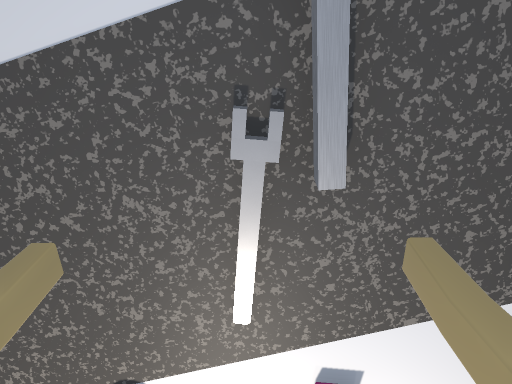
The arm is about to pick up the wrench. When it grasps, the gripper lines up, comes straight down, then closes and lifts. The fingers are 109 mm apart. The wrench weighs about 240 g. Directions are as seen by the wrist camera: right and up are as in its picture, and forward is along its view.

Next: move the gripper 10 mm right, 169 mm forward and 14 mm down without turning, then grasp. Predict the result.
It's held firmly, and lifts cleanly.
